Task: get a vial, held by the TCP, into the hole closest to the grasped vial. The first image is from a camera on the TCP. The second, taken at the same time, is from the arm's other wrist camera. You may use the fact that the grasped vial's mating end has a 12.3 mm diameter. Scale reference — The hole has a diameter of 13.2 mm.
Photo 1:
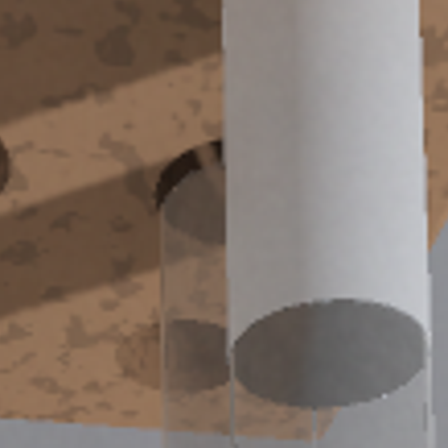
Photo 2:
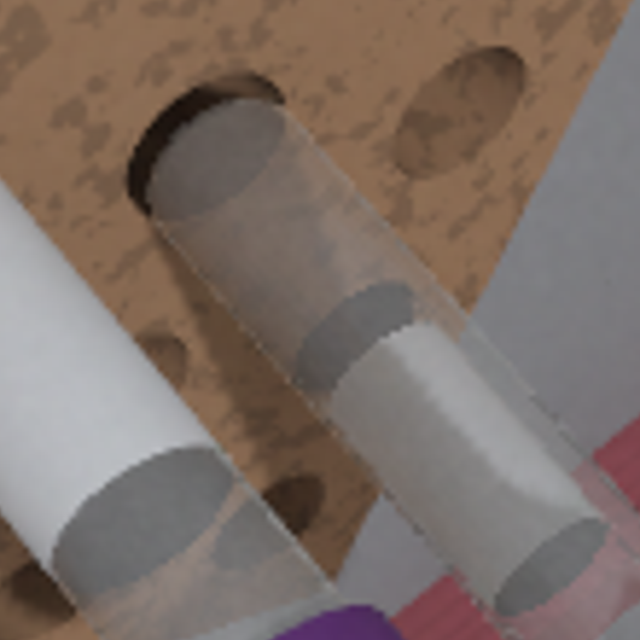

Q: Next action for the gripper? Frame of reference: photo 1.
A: It's lined up and straight, so slide it straight in.
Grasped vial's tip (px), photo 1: [234, 208]
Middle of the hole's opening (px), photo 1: [235, 194]
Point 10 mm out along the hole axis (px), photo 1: [238, 311]
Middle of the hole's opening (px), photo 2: [207, 149]
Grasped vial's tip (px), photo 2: [217, 161]
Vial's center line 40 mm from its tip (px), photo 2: [571, 574]
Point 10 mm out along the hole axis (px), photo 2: [292, 247]
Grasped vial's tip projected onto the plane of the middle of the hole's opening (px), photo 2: [207, 150]
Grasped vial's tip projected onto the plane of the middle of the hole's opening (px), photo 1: [234, 194]
